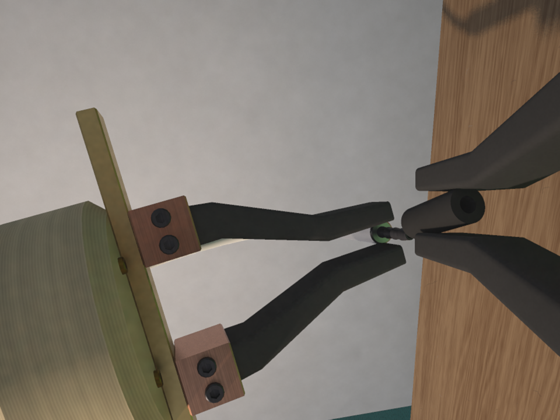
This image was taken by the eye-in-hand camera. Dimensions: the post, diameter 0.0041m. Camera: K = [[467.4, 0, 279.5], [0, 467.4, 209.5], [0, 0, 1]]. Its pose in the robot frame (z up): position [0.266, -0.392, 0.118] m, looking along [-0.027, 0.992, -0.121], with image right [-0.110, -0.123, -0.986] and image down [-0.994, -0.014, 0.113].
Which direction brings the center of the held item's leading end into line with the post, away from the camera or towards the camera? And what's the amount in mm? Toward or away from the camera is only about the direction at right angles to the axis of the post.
away, 0.6 mm
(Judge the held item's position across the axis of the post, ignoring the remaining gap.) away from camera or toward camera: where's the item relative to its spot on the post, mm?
toward camera, 0.6 mm
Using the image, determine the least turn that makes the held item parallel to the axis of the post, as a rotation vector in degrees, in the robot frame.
[-1, 1, -12]
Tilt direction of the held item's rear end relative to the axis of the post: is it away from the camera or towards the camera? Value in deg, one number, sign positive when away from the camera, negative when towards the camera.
-1
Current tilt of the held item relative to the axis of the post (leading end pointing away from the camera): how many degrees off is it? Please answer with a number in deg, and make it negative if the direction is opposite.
1
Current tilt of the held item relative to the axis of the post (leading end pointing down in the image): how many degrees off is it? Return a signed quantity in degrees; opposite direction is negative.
12
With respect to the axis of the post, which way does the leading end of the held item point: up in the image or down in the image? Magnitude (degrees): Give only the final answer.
down, 12°
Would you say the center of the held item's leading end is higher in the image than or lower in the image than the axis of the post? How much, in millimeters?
higher, 3.7 mm
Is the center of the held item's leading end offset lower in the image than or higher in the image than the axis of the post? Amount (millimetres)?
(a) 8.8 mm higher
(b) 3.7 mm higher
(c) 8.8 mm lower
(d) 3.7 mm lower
b
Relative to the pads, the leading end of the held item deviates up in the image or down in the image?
down
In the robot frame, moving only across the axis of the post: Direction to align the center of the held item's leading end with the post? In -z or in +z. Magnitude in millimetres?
+z, 0.1 mm
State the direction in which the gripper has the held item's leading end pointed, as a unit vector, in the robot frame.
[-0.20, 0.97, 0.12]
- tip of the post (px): [410, 235]
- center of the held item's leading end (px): [415, 223]
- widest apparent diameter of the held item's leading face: 32 px
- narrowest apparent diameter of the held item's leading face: 28 px
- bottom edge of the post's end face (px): [409, 240]
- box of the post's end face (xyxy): [405, 229, 414, 240]
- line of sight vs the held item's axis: 31°
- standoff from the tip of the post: 3.7 mm
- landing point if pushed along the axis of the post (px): [409, 223]
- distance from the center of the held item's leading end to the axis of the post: 3.8 mm
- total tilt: 12°
